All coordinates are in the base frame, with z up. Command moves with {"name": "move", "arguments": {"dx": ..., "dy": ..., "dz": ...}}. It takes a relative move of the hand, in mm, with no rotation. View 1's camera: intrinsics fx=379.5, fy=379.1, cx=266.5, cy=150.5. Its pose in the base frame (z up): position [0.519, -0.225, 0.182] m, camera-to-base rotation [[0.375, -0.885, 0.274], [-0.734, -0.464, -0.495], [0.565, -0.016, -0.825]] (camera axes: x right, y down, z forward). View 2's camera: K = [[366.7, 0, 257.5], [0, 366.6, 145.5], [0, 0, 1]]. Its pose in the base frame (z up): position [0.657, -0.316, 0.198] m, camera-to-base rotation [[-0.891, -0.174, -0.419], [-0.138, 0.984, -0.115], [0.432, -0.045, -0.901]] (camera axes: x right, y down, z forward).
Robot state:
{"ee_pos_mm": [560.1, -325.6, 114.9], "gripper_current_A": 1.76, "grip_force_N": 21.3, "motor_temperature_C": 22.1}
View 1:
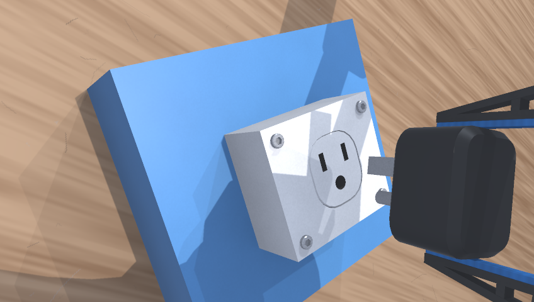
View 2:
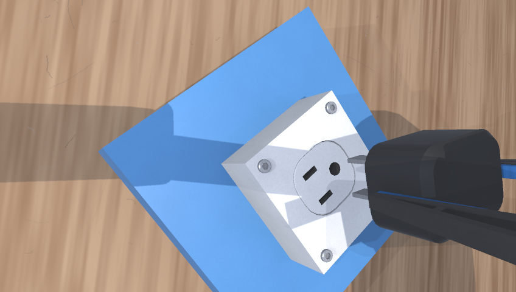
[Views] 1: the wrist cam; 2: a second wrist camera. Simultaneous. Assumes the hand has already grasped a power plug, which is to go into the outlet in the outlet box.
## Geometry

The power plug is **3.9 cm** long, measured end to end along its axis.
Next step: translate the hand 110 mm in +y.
{"name": "move", "arguments": {"dx": 0.0, "dy": 110.0, "dz": 0.0}}
